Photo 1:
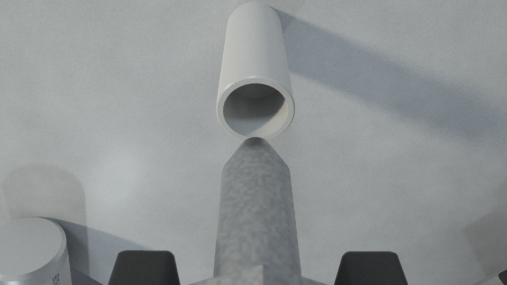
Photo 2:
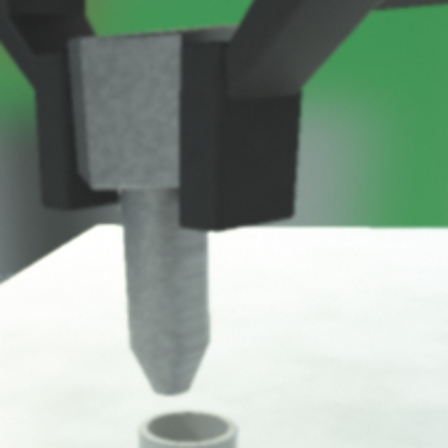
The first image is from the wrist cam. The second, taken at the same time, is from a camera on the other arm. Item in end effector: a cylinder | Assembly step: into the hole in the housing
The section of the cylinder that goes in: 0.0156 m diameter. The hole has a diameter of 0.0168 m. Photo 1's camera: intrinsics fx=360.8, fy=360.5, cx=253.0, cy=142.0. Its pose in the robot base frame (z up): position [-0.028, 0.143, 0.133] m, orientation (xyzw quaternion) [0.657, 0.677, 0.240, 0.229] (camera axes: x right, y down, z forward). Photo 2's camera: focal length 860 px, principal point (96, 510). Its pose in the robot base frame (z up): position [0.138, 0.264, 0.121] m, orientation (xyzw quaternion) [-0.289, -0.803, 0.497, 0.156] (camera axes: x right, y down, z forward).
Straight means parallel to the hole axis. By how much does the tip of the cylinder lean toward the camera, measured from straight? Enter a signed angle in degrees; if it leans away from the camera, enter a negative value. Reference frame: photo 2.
-2°

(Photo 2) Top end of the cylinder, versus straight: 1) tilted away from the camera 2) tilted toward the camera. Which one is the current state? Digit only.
2

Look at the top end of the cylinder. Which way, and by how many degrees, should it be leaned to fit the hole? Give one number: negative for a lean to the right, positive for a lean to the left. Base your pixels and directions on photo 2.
-2°

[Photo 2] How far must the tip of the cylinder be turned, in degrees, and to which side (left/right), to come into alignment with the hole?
2 degrees, left

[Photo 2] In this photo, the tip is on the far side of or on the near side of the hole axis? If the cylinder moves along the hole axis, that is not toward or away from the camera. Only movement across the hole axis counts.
Near side

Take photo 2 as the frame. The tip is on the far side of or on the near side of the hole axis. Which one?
Near side
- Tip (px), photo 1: (255, 148)
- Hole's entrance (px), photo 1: (255, 111)
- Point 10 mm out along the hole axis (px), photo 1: (255, 135)
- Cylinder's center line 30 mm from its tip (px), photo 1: (257, 259)
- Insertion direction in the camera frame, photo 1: [0.00, -0.63, 0.78]
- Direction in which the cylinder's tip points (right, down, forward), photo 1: [-0.01, -0.67, 0.74]
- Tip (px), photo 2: (171, 388)
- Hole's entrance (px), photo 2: (187, 426)
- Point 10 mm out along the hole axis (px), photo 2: (188, 379)
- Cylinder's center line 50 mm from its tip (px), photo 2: (160, 107)
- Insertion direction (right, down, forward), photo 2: [0.04, 0.89, 0.46]
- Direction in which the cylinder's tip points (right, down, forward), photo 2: [0.08, 0.87, 0.49]
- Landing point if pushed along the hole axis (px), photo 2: (171, 432)
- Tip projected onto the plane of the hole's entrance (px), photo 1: (255, 126)

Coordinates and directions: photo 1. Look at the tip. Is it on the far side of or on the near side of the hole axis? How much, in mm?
Far side, 5 mm

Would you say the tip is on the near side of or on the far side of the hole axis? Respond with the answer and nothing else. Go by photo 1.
Far side

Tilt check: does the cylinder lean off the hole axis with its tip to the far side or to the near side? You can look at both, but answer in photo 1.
Near side

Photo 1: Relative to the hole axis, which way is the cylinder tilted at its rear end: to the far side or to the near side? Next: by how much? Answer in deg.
Far side, 3°
